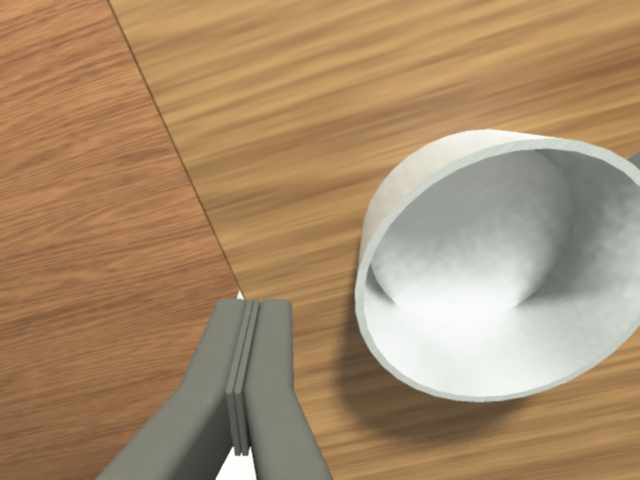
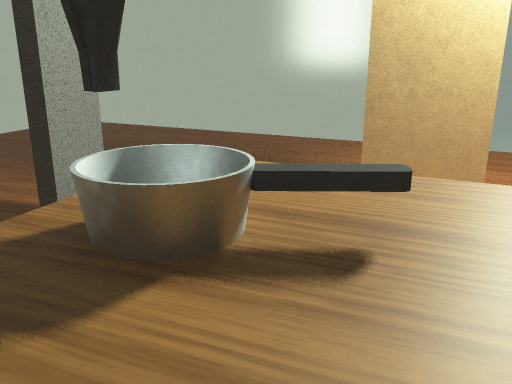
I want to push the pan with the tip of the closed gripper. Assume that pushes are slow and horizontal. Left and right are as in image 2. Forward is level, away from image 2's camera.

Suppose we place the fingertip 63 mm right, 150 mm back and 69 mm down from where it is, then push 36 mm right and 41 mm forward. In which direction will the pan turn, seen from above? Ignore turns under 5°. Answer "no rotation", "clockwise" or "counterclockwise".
counterclockwise
